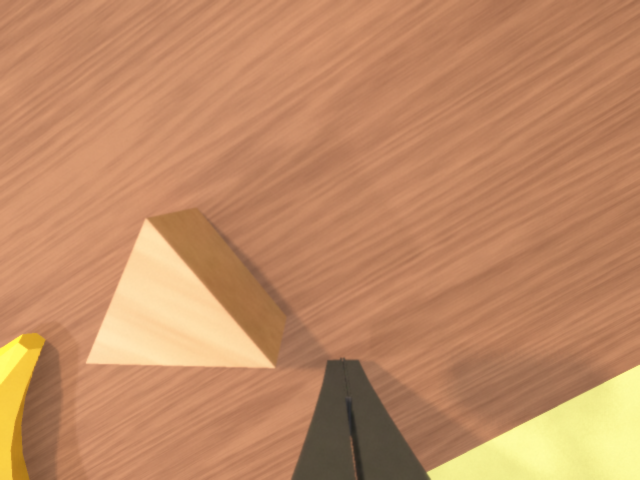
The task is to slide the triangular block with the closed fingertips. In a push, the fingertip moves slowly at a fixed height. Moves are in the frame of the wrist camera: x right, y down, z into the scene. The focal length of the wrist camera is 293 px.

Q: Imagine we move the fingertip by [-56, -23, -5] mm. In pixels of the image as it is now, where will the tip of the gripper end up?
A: [209, 325]

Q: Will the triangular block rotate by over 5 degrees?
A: No

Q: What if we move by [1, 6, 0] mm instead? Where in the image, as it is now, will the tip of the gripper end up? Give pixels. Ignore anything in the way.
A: [344, 388]
